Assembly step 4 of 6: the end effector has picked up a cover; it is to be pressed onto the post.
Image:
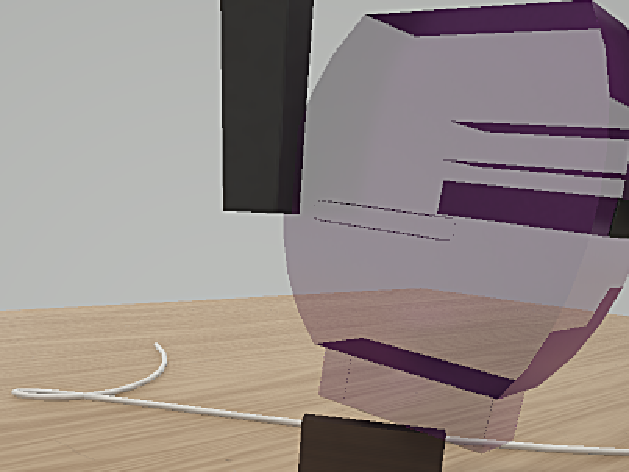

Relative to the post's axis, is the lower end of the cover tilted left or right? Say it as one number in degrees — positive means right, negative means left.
-4

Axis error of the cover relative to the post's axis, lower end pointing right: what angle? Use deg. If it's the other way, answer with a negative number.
-4

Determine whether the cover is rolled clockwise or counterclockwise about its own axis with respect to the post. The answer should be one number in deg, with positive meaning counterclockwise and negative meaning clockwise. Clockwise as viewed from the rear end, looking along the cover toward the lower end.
-29

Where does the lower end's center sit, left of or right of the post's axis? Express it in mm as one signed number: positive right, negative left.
+5.8

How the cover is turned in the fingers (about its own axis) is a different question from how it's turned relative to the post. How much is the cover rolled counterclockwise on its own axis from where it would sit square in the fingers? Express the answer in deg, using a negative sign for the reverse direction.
-30

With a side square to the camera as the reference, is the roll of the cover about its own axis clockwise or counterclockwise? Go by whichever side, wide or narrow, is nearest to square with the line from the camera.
Clockwise

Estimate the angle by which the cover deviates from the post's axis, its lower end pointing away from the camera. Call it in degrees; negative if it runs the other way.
+1

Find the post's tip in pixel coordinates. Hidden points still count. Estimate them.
(373, 424)

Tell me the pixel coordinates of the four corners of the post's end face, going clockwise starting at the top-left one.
(305, 413), (445, 429), (446, 436), (301, 419)

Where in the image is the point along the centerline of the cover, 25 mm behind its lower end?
(441, 262)

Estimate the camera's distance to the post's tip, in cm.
12.0 cm

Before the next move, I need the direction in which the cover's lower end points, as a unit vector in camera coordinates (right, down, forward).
[-0.12, 0.95, 0.30]

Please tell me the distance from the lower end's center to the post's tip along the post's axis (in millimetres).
1.8

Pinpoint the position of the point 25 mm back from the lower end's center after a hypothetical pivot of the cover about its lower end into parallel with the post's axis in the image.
(428, 261)

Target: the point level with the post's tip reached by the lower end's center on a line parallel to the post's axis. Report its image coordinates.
(409, 427)
